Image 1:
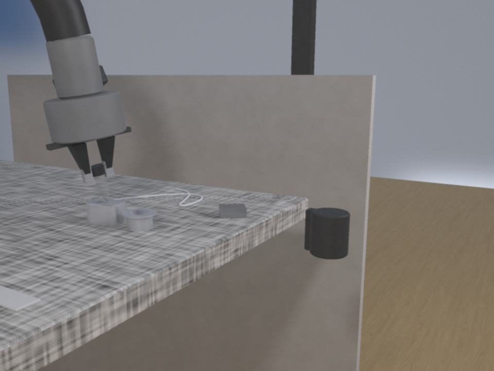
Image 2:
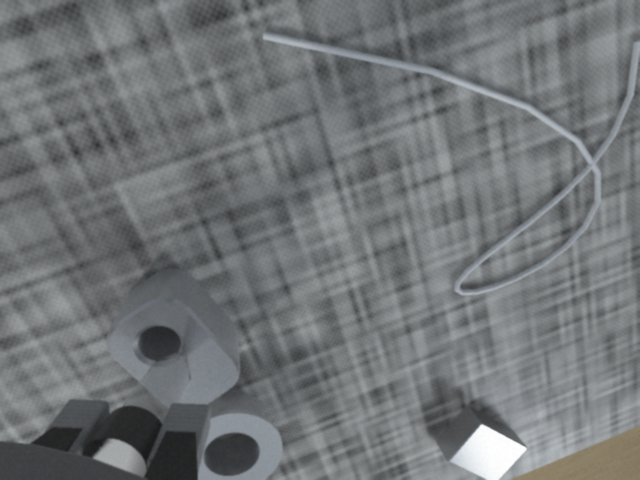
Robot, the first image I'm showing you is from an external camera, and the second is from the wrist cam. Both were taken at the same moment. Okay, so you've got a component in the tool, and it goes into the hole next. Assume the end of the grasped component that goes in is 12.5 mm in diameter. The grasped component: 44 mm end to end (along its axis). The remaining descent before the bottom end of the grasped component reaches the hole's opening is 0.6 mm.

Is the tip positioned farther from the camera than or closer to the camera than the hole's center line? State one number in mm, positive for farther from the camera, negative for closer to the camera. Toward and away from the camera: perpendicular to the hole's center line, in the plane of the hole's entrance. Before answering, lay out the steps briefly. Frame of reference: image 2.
Image 2: tip at (183, 354), hole at (159, 346)
Image 1: tip at (107, 200), hole at (100, 201)
Let g be the gap along the axis, d the offset away from image 2's camera, and s the offset to the right in image 2
s ≈ 8.0 mm
In image 2 it looks 1.4 mm out along the axis: 0.54 g + 0.84 d - 0.04 s = 1.4
In image 1 it looks 0.5 mm out along the axis: 0.98 g - 0.22 d + 0.04 s = 0.5
Solving: g = 0.6 mm, d = 1.7 mm
Answer: 1.7
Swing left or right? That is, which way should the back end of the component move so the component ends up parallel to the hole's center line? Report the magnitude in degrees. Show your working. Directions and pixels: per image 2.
Tip at (183, 354)
30 mm back along its center line: (142, 420)
If it were straight, that would be at (173, 420)
The difference has a component of 31.2 px left
At about 4.05 px/mm, that's 31.2 / 4.05 = 7.7 mm
Its back end leans asin(7.7 / 30) = 15° that way, so its tip points right
Answer: 15° right
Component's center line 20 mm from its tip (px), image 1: (102, 185)
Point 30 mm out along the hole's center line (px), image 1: (99, 176)
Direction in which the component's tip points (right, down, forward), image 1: [0.20, 0.92, 0.35]
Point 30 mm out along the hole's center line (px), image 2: (142, 411)
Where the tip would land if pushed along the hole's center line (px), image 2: (183, 353)
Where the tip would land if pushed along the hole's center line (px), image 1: (107, 201)
